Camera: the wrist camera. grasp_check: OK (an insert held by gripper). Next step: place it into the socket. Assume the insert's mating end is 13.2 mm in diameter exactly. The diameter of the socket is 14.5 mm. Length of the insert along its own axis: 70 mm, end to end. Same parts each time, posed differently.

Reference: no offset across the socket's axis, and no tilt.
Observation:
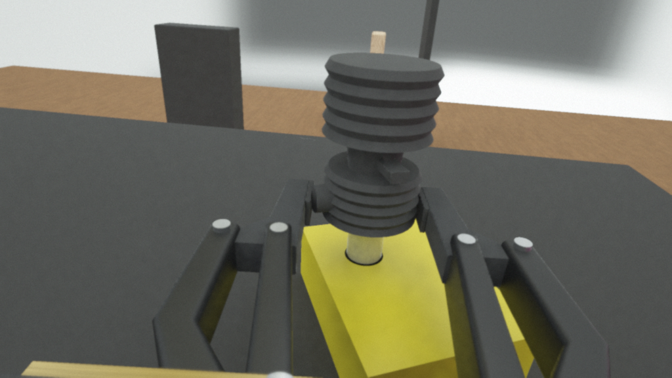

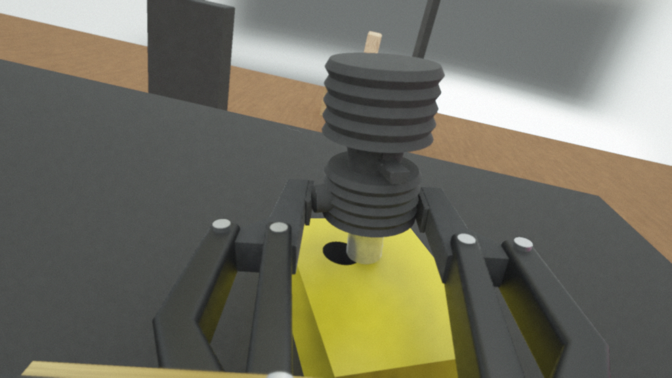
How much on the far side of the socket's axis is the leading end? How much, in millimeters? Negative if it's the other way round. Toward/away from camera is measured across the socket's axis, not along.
2

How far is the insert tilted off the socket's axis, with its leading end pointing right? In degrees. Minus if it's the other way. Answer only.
8

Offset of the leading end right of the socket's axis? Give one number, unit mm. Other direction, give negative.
8

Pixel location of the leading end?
(363, 253)

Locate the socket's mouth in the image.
(341, 252)
